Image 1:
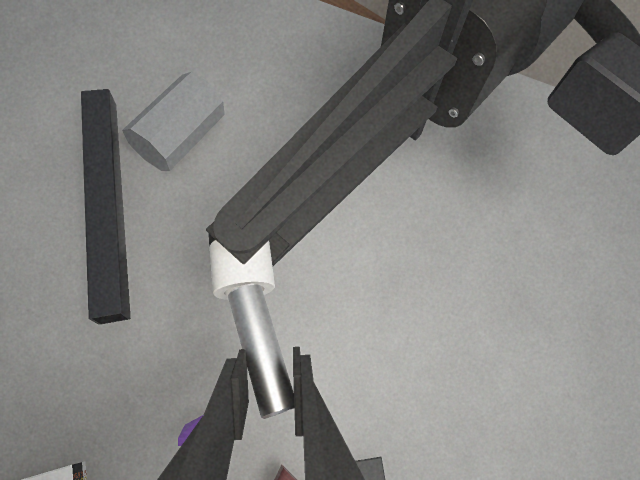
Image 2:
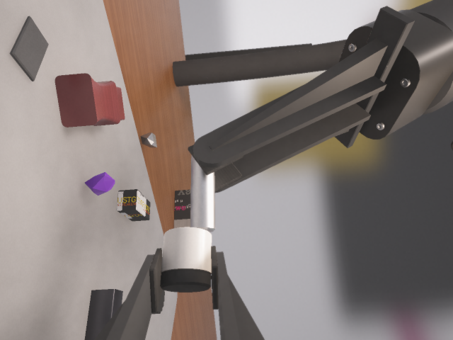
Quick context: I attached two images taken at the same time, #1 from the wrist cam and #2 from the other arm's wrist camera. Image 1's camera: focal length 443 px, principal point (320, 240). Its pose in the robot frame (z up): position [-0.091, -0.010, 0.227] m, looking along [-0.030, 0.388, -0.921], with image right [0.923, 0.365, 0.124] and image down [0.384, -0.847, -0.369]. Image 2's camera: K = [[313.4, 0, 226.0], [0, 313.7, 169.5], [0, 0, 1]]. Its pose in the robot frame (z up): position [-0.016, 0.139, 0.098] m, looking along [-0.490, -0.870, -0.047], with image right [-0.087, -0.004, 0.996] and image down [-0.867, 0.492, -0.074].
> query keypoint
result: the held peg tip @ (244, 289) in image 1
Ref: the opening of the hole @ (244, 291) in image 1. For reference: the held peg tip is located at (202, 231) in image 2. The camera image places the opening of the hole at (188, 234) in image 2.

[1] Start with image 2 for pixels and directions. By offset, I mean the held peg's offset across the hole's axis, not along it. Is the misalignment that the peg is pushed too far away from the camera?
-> No

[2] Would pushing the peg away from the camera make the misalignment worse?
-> No

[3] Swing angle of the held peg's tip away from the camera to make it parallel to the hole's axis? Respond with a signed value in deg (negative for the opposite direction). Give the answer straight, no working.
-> -10

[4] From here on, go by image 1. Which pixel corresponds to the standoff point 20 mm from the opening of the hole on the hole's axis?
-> (250, 347)

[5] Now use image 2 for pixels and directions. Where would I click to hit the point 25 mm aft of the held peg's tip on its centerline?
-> (202, 180)

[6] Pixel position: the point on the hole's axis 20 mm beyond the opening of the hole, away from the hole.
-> (189, 196)

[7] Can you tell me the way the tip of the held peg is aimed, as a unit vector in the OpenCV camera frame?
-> [0.03, 0.94, -0.34]

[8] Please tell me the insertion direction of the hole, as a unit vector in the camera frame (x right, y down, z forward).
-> [0.02, 0.87, -0.50]

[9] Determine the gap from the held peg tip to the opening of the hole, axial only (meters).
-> 0.0015 m

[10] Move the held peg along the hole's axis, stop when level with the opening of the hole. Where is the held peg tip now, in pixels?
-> (202, 234)

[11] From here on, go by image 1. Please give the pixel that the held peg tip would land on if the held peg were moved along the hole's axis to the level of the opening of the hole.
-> (243, 285)
